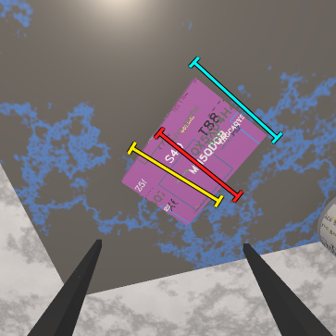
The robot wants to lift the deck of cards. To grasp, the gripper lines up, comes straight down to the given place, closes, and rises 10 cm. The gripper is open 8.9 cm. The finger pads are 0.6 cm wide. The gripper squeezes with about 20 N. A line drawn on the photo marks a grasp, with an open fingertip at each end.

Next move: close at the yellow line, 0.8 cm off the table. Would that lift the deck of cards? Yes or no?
Yes
